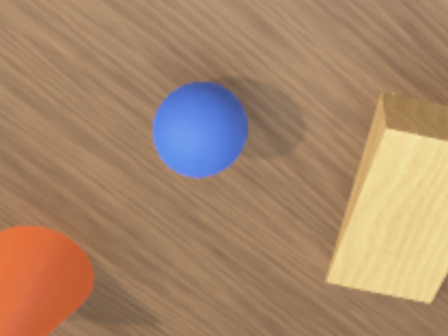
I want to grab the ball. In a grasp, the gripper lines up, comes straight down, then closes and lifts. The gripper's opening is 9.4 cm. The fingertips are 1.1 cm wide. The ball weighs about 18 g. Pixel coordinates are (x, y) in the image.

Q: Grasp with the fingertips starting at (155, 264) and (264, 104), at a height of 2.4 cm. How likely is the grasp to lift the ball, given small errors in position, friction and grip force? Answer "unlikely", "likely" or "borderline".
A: unlikely
